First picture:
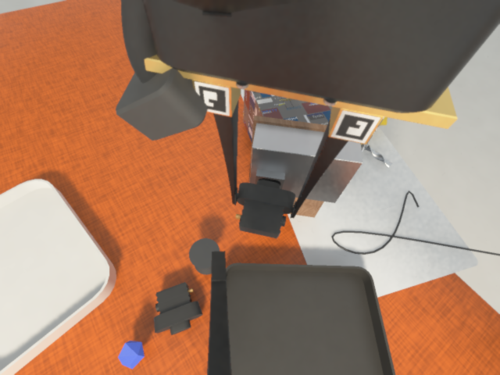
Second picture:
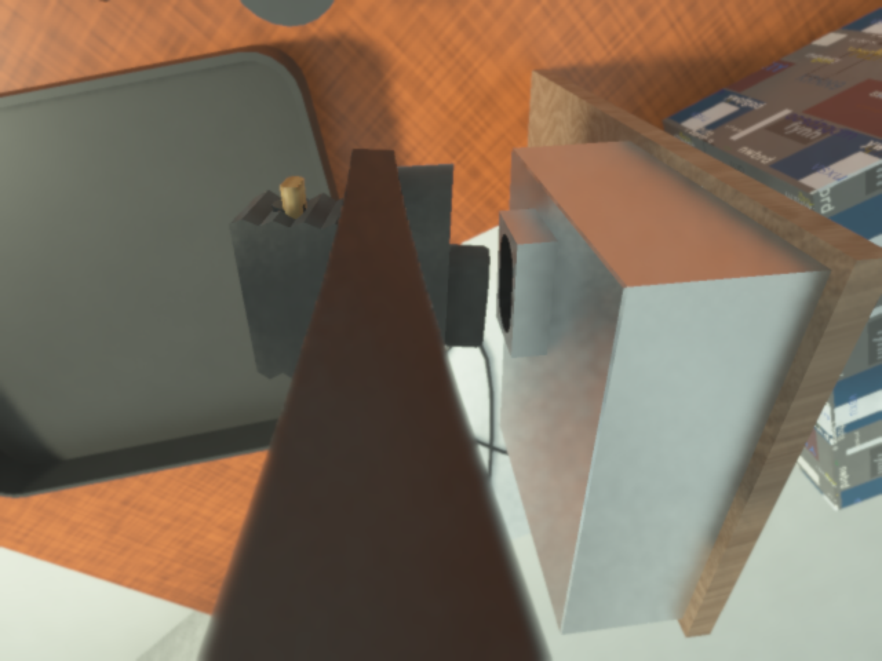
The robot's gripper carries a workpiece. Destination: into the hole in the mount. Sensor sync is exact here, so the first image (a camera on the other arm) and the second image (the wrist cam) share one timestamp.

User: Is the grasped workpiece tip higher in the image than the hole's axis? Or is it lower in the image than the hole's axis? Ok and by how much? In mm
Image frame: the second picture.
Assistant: 2.2 mm lower
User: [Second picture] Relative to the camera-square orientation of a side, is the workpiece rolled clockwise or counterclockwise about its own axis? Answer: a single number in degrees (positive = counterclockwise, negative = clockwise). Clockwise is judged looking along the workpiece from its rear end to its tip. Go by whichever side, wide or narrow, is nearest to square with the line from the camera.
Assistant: -30
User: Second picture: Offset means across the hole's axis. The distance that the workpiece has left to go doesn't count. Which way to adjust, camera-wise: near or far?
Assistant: Far.
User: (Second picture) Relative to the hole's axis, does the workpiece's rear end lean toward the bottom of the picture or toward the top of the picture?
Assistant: Up
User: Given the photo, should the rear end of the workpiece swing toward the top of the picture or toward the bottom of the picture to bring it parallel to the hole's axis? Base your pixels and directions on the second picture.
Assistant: Down
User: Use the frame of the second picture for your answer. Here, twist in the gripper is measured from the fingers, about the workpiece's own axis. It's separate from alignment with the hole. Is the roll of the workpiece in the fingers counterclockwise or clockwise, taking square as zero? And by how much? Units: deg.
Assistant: 0 degrees
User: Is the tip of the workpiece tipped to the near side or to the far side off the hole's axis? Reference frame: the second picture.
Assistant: Near side
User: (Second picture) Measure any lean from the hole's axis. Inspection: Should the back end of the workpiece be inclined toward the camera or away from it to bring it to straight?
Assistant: The back end should be inclined 5° toward the camera.
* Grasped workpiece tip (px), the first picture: (268, 183)
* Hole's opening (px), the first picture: (269, 182)
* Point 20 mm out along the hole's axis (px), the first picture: (266, 203)
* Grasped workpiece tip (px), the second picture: (485, 298)
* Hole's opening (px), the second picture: (505, 284)
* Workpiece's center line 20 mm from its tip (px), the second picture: (376, 292)
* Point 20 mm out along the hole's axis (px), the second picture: (401, 293)
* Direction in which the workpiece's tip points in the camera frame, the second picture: [1.00, 0.05, -0.01]
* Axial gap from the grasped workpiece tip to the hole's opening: 4.9 mm
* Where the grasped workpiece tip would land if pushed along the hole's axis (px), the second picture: (511, 296)
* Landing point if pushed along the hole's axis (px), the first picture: (269, 179)
